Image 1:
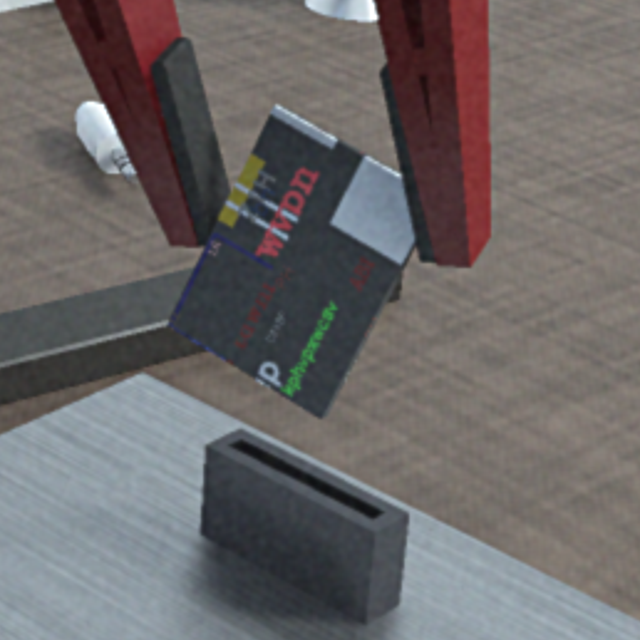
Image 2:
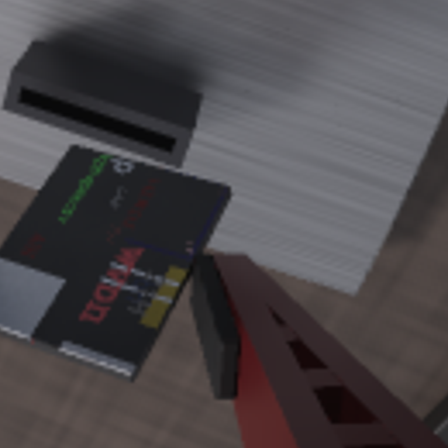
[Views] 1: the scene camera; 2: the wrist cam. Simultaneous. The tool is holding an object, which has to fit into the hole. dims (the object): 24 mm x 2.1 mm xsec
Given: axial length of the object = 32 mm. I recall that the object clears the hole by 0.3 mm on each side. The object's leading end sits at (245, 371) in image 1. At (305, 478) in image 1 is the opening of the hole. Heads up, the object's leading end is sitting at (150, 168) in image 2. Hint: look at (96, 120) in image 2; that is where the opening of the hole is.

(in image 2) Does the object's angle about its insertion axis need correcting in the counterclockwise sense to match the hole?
No.
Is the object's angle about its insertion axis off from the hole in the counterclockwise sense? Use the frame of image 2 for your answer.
Yes.
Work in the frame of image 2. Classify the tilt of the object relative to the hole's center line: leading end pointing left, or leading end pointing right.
right
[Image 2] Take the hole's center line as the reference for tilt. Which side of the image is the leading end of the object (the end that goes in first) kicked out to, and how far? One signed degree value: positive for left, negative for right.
-9°
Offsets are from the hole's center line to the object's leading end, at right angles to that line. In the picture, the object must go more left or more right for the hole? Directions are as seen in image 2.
More left
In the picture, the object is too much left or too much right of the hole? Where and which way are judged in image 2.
Too much right
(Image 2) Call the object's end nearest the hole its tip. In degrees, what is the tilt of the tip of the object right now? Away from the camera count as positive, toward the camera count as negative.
-22°
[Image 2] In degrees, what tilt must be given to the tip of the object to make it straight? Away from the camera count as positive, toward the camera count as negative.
+22°
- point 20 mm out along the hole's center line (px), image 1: (317, 339)
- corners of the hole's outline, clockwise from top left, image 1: (227, 445), (241, 438), (386, 512), (373, 519)
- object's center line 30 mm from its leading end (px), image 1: (350, 163)
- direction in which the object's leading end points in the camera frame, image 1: [-0.43, 0.86, 0.26]
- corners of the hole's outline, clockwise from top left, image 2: (21, 86), (177, 138), (171, 153), (17, 101)
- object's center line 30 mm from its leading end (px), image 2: (48, 334)
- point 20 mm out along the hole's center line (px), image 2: (67, 182)
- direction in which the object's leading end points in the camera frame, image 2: [0.46, -0.64, 0.62]
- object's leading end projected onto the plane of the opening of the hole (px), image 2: (162, 131)
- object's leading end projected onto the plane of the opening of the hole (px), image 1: (239, 453)
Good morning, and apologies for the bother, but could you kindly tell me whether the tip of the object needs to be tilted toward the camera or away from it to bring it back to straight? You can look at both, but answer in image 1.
Away
